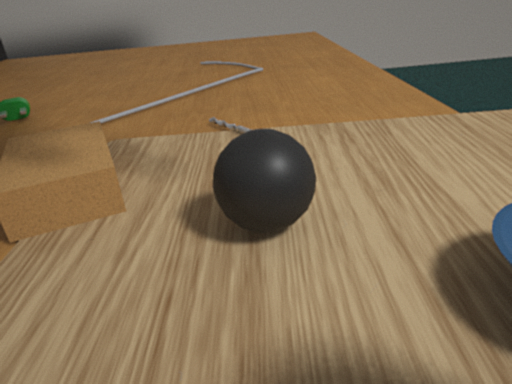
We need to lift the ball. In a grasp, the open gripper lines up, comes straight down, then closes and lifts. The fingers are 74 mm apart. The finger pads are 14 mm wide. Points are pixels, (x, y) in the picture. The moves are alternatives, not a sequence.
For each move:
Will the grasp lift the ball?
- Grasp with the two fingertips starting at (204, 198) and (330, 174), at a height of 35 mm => Yes
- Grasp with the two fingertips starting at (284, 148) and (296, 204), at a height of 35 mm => Yes
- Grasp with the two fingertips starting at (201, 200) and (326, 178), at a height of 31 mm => Yes
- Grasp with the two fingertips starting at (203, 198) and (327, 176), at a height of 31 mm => Yes
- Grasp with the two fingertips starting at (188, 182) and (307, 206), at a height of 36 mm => No
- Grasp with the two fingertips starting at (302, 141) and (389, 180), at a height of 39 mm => No
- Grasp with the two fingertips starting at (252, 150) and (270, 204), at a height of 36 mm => Yes
